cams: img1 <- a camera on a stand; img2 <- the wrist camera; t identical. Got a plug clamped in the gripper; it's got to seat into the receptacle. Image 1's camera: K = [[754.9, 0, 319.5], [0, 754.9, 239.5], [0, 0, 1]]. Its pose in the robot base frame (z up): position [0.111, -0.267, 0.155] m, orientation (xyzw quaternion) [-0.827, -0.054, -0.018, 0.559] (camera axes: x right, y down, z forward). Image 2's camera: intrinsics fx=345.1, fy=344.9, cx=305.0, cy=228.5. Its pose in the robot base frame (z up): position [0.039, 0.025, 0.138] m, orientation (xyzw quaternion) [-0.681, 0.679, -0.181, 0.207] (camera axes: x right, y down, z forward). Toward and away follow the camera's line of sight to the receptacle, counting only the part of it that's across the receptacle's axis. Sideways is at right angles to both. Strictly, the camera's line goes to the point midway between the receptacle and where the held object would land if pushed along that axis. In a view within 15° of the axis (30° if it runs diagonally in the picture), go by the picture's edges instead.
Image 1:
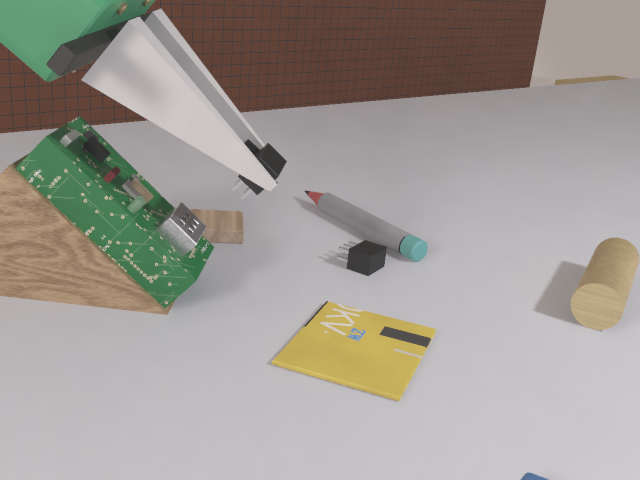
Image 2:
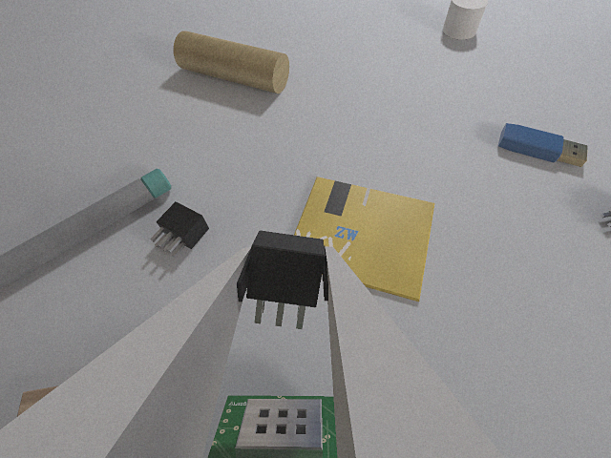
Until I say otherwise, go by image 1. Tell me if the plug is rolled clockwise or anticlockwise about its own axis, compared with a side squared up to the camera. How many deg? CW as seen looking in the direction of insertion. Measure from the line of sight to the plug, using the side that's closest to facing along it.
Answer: Anticlockwise, 7°

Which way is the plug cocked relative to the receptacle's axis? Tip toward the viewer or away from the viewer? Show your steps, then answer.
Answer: Tip at (240, 188)
20 mm back along its center line: (272, 160)
If it were straight, that would be at (274, 158)
The difference has a component of 2.1 px toward the viewer
At about 0.67 px/mm, that's 2.1 / 0.67 = 3.1 mm
Its tail end leans asin(3.1 / 20) = 9° that way, so its tip points away from the viewer
Answer: Away

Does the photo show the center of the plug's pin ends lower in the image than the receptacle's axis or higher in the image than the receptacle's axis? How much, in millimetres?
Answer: Lower, 4.1 mm
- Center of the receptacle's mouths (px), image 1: (189, 222)
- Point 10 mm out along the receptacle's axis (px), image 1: (204, 207)
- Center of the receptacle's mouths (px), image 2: (281, 420)
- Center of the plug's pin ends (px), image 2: (279, 318)
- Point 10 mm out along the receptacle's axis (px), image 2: (280, 389)
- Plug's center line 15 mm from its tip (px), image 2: (286, 264)
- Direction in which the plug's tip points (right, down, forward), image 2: [-0.14, 0.95, 0.29]
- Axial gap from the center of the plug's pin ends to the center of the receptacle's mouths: 27.7 mm
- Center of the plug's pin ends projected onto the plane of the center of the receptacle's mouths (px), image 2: (283, 408)
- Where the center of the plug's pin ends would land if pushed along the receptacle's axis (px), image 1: (195, 229)
